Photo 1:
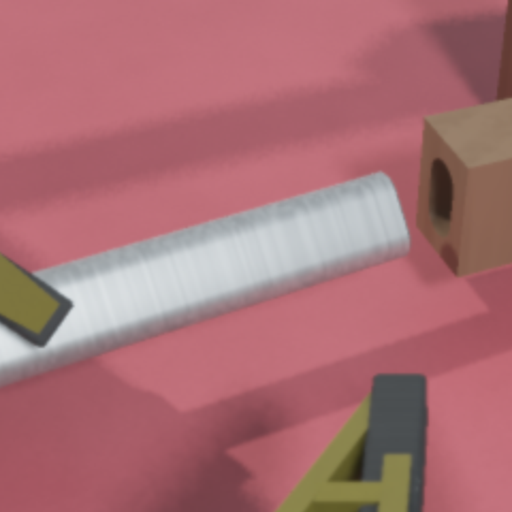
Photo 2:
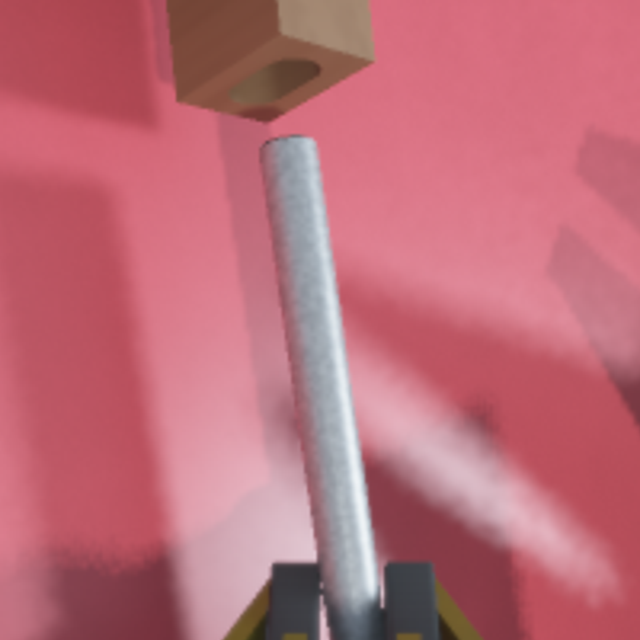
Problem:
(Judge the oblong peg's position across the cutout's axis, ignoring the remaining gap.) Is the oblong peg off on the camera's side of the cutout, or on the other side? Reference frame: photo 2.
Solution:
the other side

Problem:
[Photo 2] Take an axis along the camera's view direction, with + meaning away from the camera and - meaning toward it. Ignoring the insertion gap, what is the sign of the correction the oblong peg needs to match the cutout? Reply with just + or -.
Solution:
-

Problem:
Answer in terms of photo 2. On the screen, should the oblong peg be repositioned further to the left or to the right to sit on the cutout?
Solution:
It should be repositioned further to the left.

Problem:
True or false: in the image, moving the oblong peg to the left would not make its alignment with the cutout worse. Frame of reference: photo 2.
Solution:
True

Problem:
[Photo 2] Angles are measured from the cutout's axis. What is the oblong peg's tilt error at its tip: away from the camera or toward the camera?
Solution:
The tip is off by 3° toward the camera.

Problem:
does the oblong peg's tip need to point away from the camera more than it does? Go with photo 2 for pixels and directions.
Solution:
yes

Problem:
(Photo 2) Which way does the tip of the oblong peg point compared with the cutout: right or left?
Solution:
Left
